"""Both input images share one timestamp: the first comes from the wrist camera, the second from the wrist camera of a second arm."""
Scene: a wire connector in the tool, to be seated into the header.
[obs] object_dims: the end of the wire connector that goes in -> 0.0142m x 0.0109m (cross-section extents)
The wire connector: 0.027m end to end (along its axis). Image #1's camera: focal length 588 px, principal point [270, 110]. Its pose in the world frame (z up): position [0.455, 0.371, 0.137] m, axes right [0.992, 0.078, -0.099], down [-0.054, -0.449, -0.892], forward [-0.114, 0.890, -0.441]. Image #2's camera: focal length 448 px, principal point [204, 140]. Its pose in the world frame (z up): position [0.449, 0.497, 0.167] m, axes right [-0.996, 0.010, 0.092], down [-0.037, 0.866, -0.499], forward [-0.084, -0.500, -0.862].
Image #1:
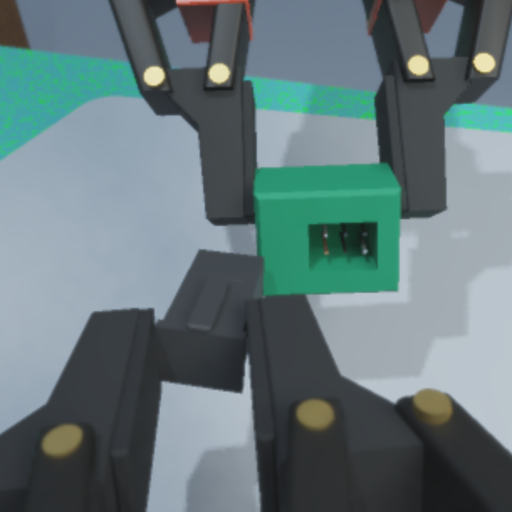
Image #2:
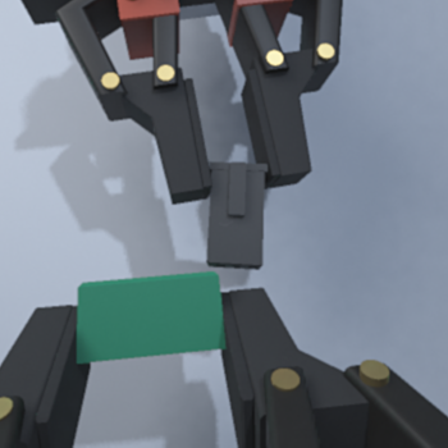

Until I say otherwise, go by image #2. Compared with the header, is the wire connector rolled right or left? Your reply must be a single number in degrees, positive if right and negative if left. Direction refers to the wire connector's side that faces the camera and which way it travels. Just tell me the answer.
-5.3
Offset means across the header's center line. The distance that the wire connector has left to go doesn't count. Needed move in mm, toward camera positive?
5 mm
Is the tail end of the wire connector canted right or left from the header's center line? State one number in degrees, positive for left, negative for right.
-8.4
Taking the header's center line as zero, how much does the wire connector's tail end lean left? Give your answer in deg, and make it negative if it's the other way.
-8.4
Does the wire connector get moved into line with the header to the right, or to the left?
left
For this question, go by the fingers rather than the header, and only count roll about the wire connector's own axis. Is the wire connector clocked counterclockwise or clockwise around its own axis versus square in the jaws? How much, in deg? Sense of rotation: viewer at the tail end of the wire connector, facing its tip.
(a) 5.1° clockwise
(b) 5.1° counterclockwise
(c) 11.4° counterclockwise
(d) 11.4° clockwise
a
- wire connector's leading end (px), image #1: [231, 274]
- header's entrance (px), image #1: [343, 247]
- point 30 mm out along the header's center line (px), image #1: [364, 336]
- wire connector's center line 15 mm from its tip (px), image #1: [214, 317]
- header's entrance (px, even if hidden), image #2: [139, 279]
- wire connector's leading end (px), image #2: [234, 266]
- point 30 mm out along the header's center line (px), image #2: [135, 162]
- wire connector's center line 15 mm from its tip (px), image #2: [236, 210]
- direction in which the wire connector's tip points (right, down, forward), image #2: [-0.06, 0.93, -0.35]
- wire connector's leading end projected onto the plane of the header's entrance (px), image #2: [234, 272]
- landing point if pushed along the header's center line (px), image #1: [231, 271]
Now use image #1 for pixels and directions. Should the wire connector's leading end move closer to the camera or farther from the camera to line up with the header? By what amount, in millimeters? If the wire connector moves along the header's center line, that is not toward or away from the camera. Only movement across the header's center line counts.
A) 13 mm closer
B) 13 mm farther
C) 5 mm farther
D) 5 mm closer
D
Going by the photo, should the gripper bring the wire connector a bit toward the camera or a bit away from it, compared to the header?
A bit toward the camera, 5 mm.
